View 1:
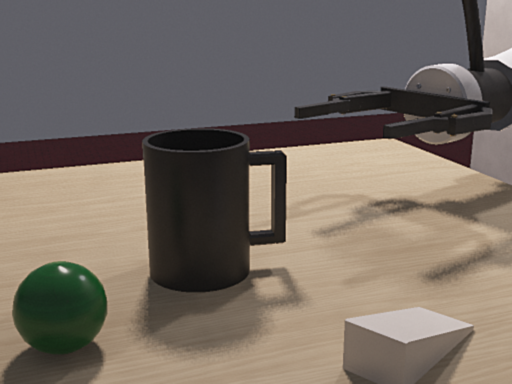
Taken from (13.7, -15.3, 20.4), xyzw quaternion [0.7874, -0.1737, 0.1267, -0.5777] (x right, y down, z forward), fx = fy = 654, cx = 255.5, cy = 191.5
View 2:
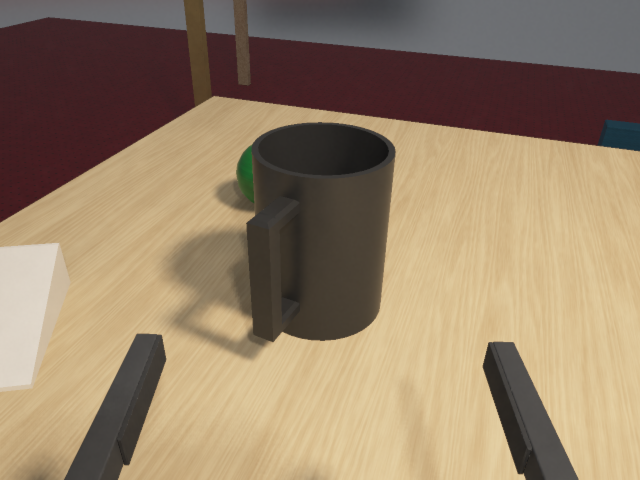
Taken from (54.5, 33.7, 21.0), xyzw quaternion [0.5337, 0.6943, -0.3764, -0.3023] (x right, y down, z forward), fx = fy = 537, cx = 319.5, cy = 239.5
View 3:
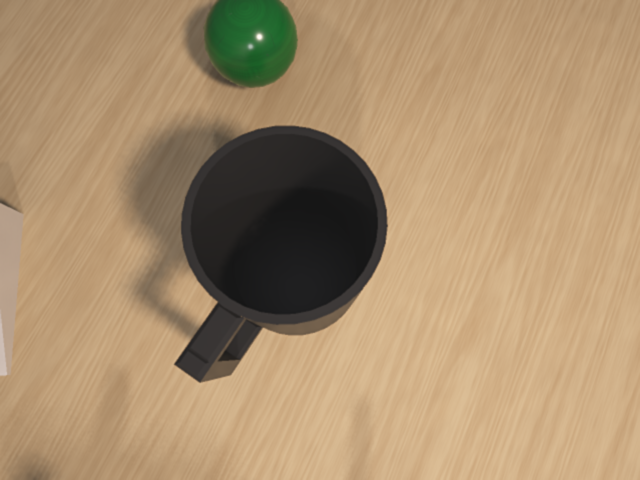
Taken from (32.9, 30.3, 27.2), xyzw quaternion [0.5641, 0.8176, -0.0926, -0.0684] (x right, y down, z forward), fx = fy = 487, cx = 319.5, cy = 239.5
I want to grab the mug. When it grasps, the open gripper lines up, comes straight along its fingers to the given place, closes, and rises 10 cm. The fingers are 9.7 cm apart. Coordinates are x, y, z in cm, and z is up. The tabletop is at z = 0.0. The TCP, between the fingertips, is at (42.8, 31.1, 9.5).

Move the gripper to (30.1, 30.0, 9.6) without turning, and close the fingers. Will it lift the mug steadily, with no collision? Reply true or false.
false

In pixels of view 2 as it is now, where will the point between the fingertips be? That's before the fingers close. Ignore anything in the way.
(363, 171)

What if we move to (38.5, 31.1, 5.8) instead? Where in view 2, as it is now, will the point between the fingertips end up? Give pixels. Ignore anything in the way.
(348, 344)

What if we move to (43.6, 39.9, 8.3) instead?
(632, 467)
